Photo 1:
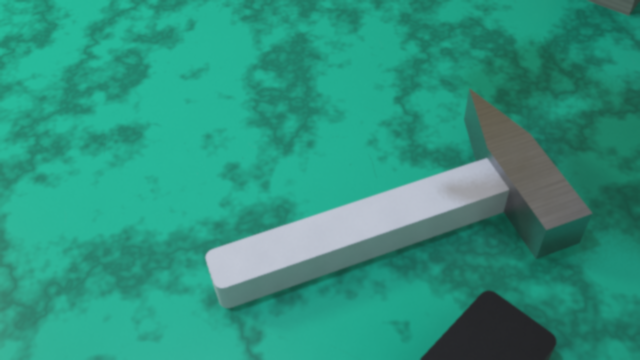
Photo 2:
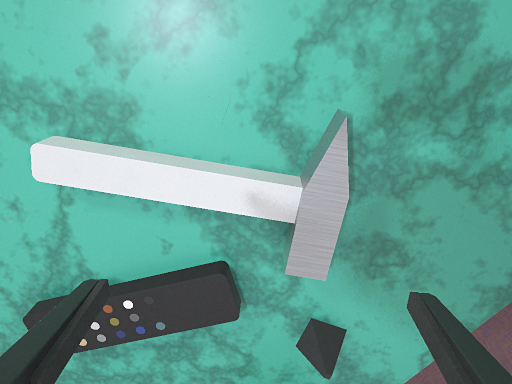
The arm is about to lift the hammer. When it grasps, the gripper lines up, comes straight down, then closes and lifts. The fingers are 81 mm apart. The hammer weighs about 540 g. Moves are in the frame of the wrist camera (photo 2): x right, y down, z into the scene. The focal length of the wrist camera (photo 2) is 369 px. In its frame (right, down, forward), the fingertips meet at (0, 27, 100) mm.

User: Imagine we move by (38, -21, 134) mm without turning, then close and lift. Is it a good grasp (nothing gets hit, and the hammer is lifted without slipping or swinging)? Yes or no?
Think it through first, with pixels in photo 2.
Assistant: Open fingertips: (252, 199) and (380, 204)
Their height above the table: 16 mm
Way in: a finger hits the hammer at (251, 198).
Answer: No

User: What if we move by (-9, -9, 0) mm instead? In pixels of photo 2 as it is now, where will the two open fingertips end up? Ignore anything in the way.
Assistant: (75, 253) and (373, 265)

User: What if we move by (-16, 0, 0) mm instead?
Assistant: (52, 286) and (349, 299)

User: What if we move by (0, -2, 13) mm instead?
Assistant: (126, 270) and (390, 281)
